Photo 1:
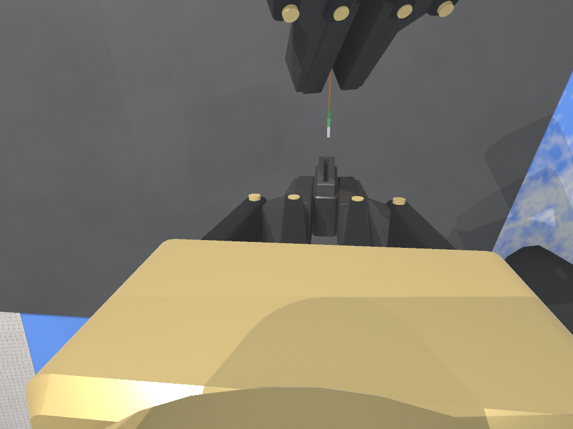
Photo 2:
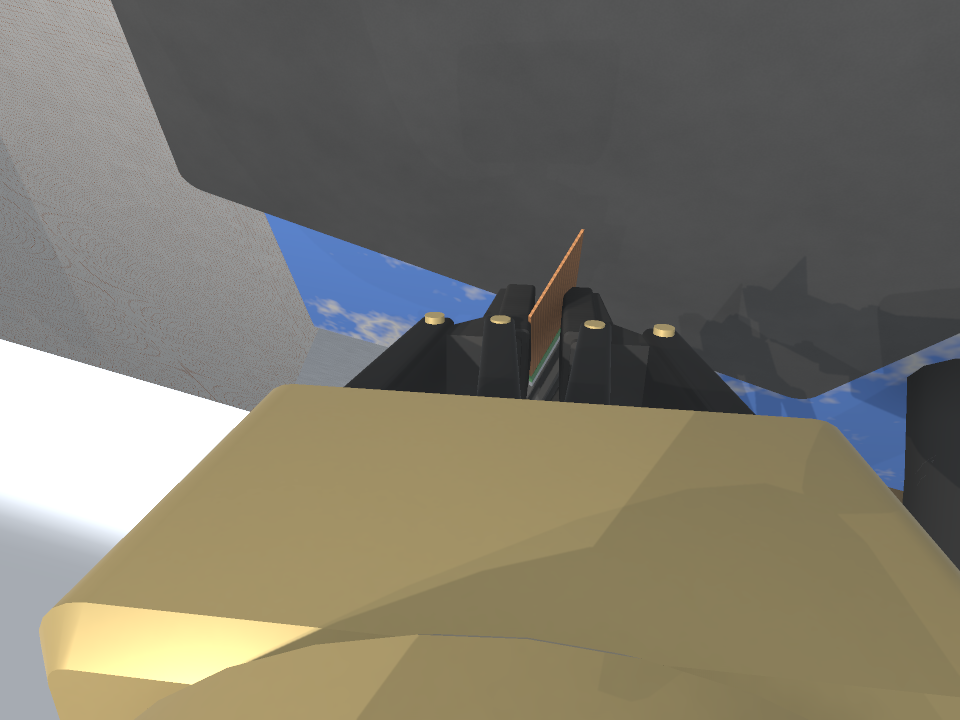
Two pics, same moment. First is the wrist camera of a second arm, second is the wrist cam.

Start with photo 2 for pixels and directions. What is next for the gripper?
It's lined up and straight, so push it straight in.
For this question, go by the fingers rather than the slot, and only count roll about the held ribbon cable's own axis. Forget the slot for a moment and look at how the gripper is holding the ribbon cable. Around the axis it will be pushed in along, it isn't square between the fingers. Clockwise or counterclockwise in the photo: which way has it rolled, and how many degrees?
clockwise, 26 degrees
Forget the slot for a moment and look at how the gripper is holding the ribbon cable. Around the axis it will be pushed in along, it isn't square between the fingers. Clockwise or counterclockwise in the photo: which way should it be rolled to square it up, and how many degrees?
counterclockwise, 26 degrees
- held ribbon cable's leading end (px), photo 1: [328, 127]
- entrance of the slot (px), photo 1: [326, 169]
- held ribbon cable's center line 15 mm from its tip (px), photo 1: [329, 90]
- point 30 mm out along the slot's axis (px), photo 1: [328, 98]
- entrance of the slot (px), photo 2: [548, 369]
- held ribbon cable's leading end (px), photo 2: [550, 351]
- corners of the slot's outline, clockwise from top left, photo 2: [564, 335], [569, 338], [531, 403], [526, 400]
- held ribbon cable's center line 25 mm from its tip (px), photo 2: [553, 320]
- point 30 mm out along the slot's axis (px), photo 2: [550, 337]
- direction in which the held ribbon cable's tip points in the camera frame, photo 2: [0.08, 0.33, 0.94]
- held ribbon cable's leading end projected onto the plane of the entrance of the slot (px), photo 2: [549, 369]
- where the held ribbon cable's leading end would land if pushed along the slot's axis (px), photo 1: [327, 169]
